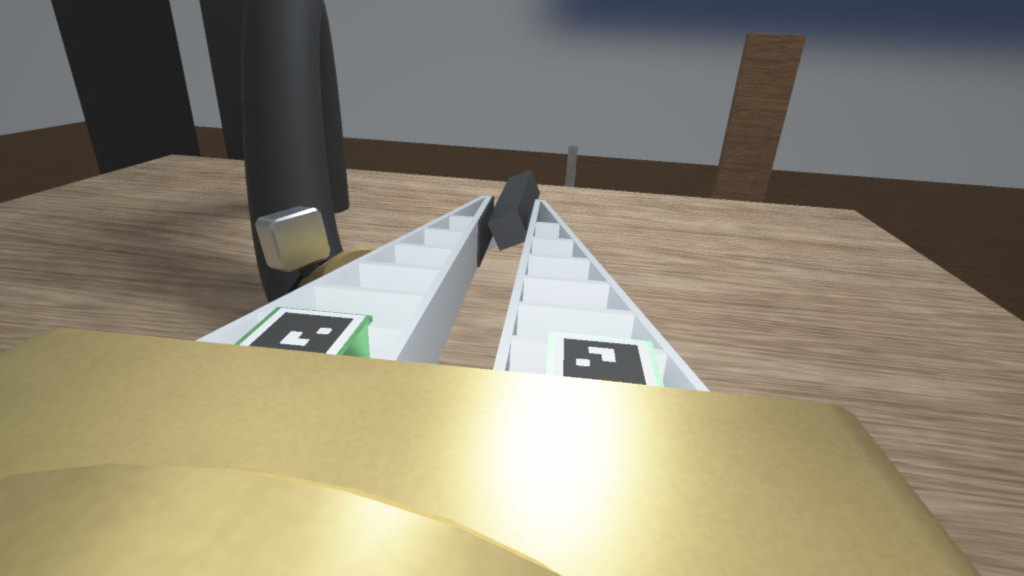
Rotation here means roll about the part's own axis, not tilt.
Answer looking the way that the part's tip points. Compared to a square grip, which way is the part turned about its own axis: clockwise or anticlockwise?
anticlockwise
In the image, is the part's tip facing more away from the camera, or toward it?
away
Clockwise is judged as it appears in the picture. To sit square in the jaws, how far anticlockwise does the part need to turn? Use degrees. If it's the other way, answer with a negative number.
-25.3
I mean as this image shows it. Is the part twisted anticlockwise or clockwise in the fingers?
anticlockwise
